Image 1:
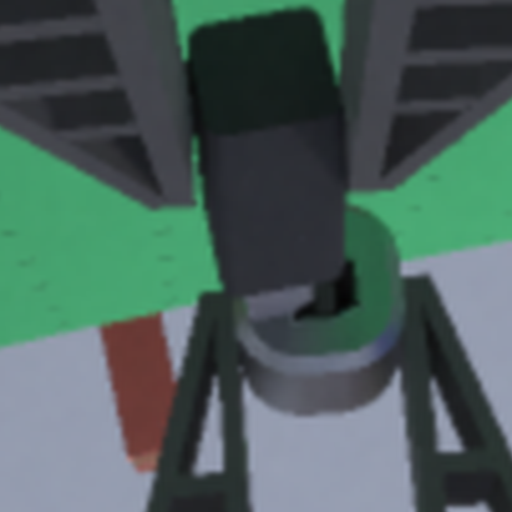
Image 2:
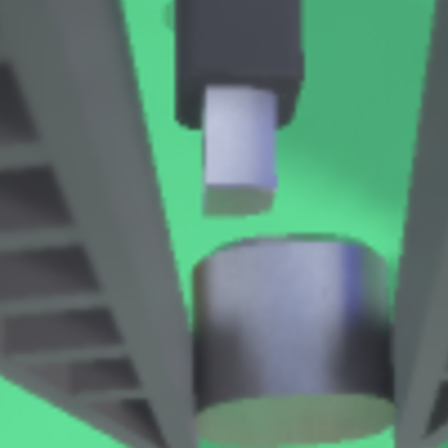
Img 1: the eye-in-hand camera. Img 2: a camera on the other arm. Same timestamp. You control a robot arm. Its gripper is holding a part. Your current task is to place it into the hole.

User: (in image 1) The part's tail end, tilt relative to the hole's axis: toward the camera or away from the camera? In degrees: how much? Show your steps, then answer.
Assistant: If it were straight, the part would be seen about 23° from end-on
It's seen about 25° from end-on
Its tail end leans 25 - 23 = 2° away from the camera, so its tip points toward the camera
Answer: Away, 2°

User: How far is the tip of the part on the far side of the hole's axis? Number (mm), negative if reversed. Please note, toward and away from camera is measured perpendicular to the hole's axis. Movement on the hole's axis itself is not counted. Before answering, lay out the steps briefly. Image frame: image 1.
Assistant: Image 1: tip at (275, 284), hole at (324, 285)
Image 2: tip at (239, 202), hole at (295, 264)
Let g be the gap along the axis, d the offset away from image 1's camera, and s the offset to the right in image 1
s ≈ -5.5 mm
In image 1 it looks 0.2 mm out along the axis: 0.4 g + 0.92 d + 0.04 s = 0.2
In image 2 it looks 6.9 mm out along the axis: 0.94 g - 0.34 d + 0.01 s = 6.9
Solving: g = 6.5 mm, d = -2.4 mm
Answer: -2.4

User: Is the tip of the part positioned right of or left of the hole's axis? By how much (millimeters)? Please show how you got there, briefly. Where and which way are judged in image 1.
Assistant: Tip at (275, 284), hole at (324, 285)
Gap along the axis ≈ 6.5 mm
Pushed straight in, it lands at (277, 306)
Its miss has a component of 47.5 px left
Scale that way ≈ 8.58 px/mm
Offset = 47.5 / 8.58 = 5.5 mm
Answer: Left, 5.5 mm

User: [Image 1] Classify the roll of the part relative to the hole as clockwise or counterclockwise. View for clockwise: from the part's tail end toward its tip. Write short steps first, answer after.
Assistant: Across its tip, its midline runs from (243, 290) to (307, 277)
Matched to the hole, that would run from (243, 286) to (308, 281)
So it's rolled about 8° counterclockwise
Answer: Counterclockwise
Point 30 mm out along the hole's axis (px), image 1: (324, 167)
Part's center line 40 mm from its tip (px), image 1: (265, 97)
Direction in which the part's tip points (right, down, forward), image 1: [-0.10, 0.24, 0.97]
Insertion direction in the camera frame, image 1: [-0.09, 0.21, 0.97]
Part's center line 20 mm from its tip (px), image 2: (237, 41)
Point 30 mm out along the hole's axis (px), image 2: (287, 19)
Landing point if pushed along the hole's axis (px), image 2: (240, 260)
